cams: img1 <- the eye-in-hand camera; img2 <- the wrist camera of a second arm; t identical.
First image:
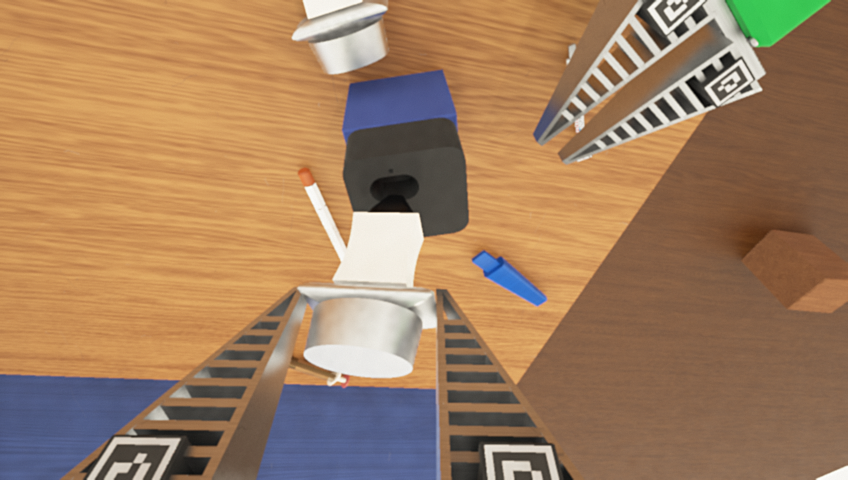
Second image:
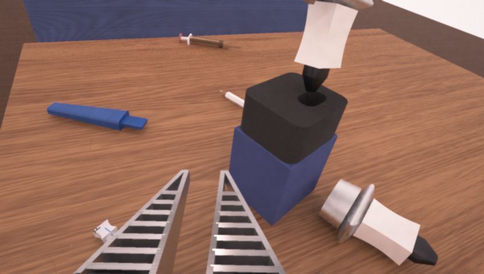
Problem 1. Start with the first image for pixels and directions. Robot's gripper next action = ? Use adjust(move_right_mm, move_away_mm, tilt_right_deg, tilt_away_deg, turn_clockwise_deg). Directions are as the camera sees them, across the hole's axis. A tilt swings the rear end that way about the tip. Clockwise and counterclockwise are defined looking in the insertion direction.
adjust(-0.4, -2.4, 11, -11, 0)
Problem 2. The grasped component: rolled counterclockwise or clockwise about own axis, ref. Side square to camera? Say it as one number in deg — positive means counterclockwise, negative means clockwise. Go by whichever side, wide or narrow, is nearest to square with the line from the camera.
19
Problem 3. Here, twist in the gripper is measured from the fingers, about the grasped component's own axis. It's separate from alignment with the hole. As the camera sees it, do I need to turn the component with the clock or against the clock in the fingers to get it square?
with
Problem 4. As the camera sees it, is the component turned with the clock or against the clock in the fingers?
against
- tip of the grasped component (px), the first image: [395, 198]
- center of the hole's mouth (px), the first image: [394, 188]
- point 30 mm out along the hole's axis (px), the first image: [396, 230]
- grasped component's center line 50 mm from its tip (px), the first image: [373, 292]
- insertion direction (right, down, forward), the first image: [-0.08, -0.66, 0.74]
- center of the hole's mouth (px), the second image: [312, 98]
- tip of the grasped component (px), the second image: [310, 91]
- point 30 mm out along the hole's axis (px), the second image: [326, 54]
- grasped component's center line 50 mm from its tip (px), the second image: [334, 6]
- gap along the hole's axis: 4.2 mm
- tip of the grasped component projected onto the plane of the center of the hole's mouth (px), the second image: [308, 96]
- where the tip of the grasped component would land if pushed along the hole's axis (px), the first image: [395, 193]
